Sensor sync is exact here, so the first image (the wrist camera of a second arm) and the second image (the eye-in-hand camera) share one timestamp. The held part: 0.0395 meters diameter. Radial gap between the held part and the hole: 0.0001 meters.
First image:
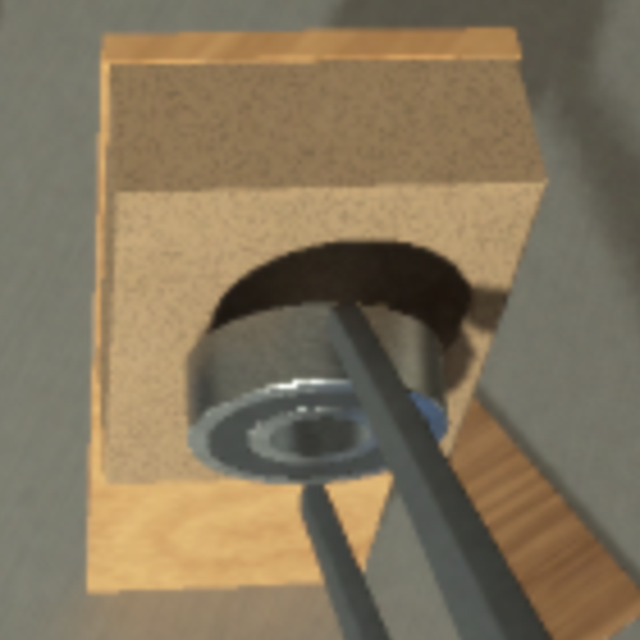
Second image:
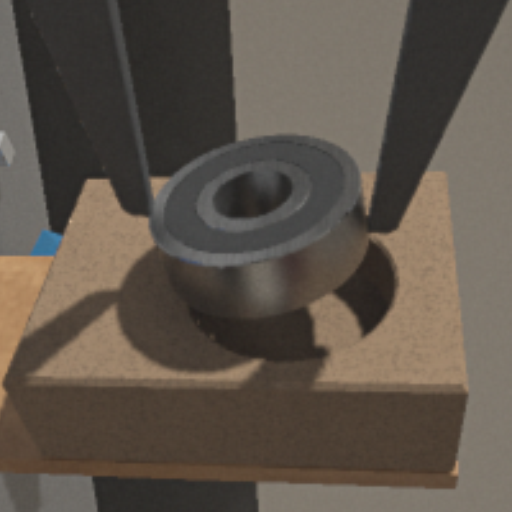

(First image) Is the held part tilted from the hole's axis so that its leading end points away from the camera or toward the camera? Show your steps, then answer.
Leading end at [313, 363]
10 mm back along its center line: [317, 423]
If it were straight, that would be at [320, 419]
The difference has a component of 3.7 px away from the camera
At about 3.33 px/mm, that's 3.7 / 3.33 = 1.1 mm
Its rear end leans asin(1.1 / 10) = 6° that way, so its leading end points toward the camera
Answer: toward
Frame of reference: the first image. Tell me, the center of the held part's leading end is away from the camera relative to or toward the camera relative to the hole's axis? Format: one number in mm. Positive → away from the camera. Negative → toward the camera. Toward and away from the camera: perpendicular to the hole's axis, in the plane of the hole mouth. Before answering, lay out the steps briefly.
The first image: leading end at [313, 363], hole at [342, 319]
The second image: leading end at [266, 246], hole at [290, 280]
Let g be the gap along the axis, d the offset away from the first image's camera, and s the offset to the right in the first image
s ≈ -5.4 mm
In the first image it looks 5.9 mm out along the axis: 0.84 g + 0.55 d + 0.01 s = 5.9
In the second image it looks -4.1 mm across the axis (right is positive): -1.0 d + 0.07 s = -4.1
Solving: g = 4.7 mm, d = 3.7 mm
Answer: +3.7
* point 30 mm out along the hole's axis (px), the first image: [367, 492]
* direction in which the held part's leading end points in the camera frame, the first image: [0.01, -0.85, 0.53]
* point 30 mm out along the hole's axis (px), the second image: [278, 145]
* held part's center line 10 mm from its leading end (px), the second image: [255, 204]
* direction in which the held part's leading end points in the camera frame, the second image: [0.21, 0.68, 0.71]
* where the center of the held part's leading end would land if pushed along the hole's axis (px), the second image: [268, 265]
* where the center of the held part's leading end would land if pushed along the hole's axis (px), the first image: [309, 337]
